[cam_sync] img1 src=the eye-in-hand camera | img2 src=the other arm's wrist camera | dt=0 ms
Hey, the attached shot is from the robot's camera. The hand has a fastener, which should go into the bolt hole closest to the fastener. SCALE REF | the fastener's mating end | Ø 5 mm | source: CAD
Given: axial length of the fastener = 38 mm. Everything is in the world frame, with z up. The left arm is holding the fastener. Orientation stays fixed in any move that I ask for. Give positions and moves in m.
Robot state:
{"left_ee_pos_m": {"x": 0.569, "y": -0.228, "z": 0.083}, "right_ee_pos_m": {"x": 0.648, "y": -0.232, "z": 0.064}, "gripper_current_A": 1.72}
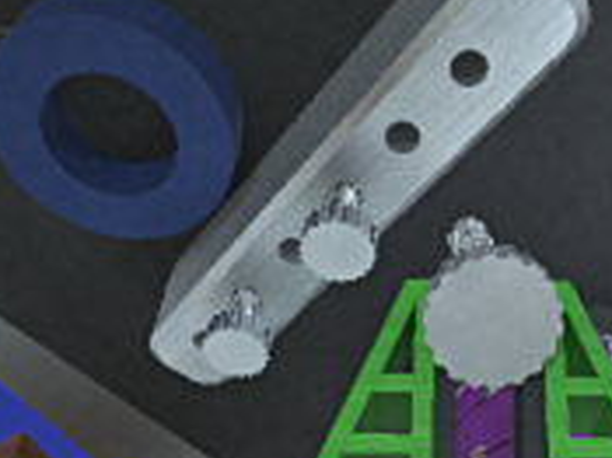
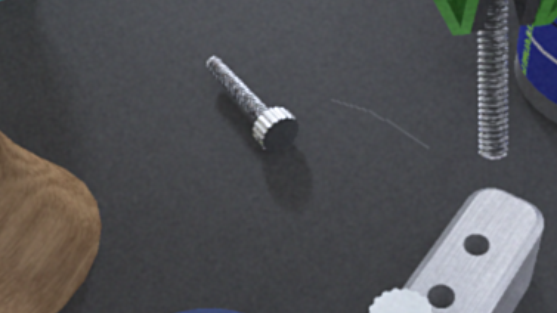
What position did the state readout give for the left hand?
{"x": 0.569, "y": -0.228, "z": 0.083}

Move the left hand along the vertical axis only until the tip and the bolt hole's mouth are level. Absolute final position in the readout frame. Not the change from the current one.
{"x": 0.569, "y": -0.228, "z": 0.048}
